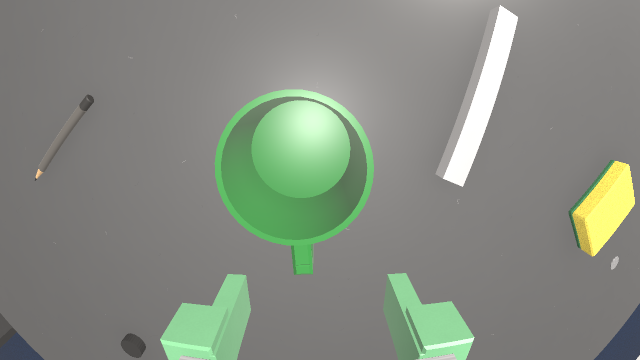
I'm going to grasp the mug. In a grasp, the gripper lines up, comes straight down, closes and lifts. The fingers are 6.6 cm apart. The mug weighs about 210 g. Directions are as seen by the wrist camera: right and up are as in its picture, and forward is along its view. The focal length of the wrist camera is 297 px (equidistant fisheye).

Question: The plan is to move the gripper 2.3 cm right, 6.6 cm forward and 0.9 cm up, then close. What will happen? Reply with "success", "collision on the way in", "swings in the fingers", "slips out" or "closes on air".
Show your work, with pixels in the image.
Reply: Open fingertips: [303, 246] and [397, 243]
Their height above the table: 4.2 cm
Way in: a finger hits the mug at [294, 249].
Answer: collision on the way in

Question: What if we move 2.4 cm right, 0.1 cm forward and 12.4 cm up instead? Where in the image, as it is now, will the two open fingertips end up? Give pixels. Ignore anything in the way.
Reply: [298, 39] and [426, 44]

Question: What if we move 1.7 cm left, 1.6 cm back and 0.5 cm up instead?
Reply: [203, 292] and [353, 296]

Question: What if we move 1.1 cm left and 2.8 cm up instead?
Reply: [223, 236] and [363, 237]

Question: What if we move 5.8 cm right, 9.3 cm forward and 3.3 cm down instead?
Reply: [348, 288] and [426, 283]

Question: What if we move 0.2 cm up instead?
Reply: [248, 289] and [385, 288]

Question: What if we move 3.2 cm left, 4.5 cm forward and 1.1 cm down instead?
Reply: [218, 279] and [320, 283]

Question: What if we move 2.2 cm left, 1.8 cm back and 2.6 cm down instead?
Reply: [200, 351] and [341, 359]
